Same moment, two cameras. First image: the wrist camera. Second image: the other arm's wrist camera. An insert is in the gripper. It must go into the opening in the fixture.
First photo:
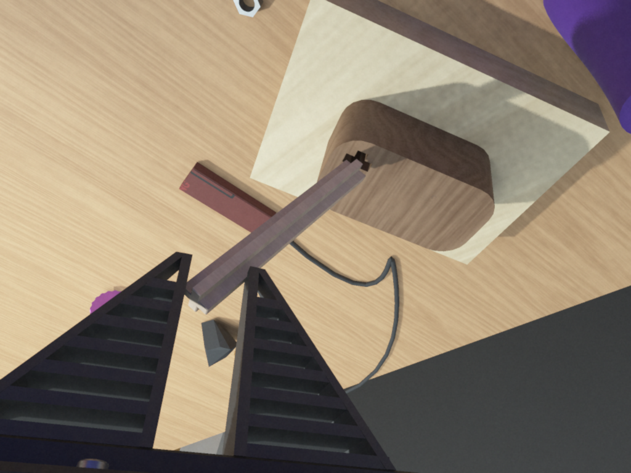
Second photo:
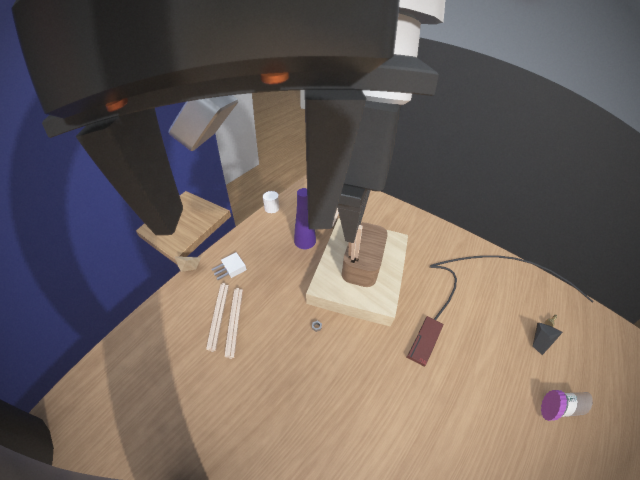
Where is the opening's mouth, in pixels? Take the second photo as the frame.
x=353, y=258
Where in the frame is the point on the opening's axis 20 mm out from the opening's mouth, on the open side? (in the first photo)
x=350, y=198
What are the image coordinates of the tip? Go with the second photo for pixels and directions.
x=353, y=255
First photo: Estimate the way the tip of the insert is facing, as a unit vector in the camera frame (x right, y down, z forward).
[0.58, -0.52, 0.63]
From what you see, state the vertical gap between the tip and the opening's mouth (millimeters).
5.5 mm
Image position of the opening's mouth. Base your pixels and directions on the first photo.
x=357, y=162
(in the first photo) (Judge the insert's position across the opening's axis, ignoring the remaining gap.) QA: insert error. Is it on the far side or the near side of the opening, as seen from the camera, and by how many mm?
Near side, 0.8 mm
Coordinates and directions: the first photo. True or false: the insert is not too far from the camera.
True
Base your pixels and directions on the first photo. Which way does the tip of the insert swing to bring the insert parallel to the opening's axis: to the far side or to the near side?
near side
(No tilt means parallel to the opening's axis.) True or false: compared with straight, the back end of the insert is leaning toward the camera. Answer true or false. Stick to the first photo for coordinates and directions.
true
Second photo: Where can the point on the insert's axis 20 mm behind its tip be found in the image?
x=354, y=249
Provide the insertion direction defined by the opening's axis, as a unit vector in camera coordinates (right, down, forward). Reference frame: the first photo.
[0.19, -0.73, 0.66]
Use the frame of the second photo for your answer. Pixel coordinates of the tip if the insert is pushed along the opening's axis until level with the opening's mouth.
x=352, y=259
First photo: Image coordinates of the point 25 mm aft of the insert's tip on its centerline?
x=316, y=201
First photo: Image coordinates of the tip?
x=354, y=170
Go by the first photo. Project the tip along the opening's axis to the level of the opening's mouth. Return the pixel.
x=356, y=160
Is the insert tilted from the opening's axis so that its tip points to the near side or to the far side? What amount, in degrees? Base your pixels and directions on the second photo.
far side, 26°
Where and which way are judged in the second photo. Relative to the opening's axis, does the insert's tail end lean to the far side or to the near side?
near side
